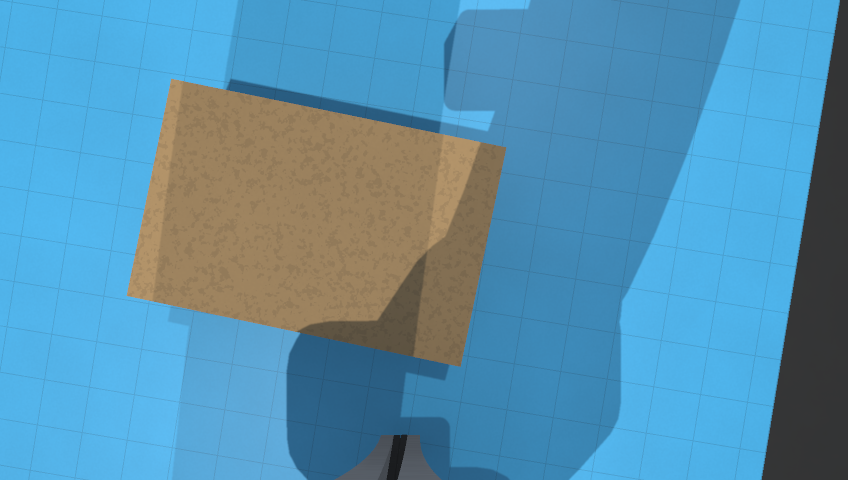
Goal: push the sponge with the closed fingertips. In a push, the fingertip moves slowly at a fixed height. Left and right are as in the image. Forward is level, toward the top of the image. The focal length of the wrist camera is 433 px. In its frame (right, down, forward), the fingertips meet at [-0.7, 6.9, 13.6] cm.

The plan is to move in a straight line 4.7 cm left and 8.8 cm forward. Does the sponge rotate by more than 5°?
Yes.

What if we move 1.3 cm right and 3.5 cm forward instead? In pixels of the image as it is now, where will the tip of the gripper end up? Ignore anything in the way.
[443, 349]

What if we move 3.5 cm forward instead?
[399, 347]
